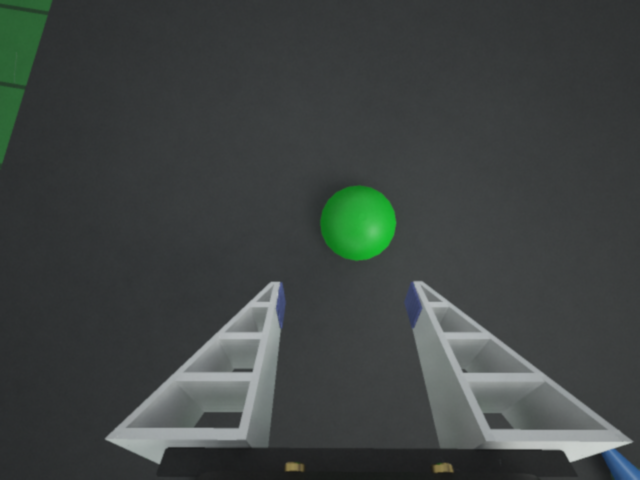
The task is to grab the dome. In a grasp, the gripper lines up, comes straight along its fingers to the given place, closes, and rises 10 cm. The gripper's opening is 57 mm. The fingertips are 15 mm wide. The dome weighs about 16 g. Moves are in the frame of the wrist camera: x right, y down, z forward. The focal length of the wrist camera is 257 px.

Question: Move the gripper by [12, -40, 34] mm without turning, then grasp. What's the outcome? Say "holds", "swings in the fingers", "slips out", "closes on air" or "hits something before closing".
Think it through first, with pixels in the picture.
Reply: Open fingertips: [312, 213] and [408, 212]
Their height above the table: 9 mm
Way in: clear.
The fingers overlap it by 20 mm from their tips.
Width at the pads: 44 mm
Once gripped, the pads press on it about 15° from head-on.
Weight: about 16 g
Center of mass: [359, 221]
The pads can hold that.
Answer: holds

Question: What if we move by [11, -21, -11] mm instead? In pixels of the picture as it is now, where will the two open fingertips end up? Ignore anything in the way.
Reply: [306, 249] and [443, 248]

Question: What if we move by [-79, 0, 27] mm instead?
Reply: [151, 282] and [251, 282]

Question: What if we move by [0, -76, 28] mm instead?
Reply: [290, 150] and [390, 149]
